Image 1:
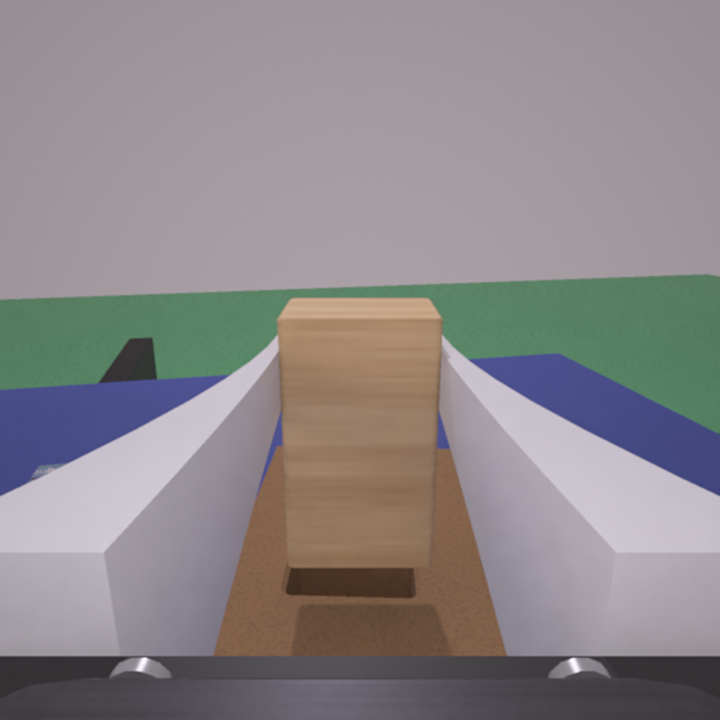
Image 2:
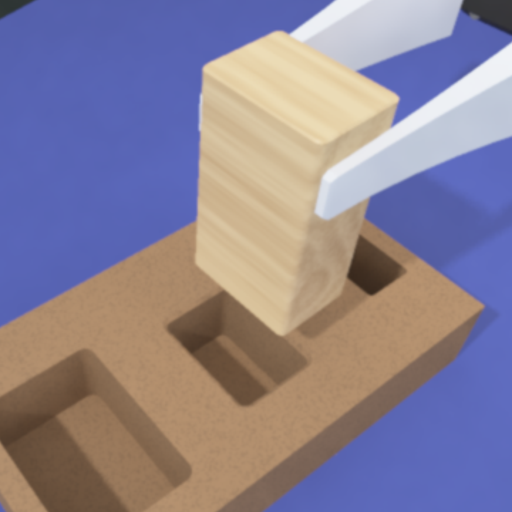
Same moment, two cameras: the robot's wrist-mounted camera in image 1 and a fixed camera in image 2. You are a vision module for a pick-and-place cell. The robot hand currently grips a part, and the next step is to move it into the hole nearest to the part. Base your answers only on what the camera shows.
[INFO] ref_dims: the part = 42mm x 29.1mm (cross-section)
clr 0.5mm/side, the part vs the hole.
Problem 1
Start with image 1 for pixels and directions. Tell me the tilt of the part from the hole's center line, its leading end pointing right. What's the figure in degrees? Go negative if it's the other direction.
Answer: 0

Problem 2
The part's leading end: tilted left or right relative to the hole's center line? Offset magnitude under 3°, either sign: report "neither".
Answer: neither

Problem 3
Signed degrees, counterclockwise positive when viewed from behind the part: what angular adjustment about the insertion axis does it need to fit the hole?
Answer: -2

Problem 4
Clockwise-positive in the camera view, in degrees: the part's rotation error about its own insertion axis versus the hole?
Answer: -2°

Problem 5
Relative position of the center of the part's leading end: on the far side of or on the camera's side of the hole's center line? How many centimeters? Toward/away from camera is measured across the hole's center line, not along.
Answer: Camera's side, 1.5 cm

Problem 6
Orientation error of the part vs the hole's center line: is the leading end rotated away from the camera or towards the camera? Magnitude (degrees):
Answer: 0°

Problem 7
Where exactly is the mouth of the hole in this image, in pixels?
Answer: (352, 563)

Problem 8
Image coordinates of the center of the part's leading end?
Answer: (359, 538)

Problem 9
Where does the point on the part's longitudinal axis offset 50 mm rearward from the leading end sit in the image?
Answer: (359, 388)

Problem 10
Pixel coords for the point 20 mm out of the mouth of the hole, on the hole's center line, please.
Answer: (352, 513)

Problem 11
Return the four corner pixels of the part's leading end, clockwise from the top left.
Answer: (299, 514), (420, 514), (430, 568), (289, 568)

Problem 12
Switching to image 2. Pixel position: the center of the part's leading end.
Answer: (266, 277)

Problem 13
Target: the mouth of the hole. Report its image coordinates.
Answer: (235, 341)

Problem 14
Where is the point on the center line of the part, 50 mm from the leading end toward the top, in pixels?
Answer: (286, 157)

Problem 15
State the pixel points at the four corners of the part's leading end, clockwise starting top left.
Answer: (195, 263), (254, 226), (341, 293), (281, 336)

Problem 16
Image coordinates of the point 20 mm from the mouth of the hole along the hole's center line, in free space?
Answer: (240, 304)

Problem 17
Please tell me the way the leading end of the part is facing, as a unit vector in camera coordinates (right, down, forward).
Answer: [0.00, 0.63, 0.78]

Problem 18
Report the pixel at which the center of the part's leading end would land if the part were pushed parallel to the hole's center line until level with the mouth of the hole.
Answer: (260, 315)

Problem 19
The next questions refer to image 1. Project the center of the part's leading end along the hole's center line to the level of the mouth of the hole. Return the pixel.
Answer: (359, 592)
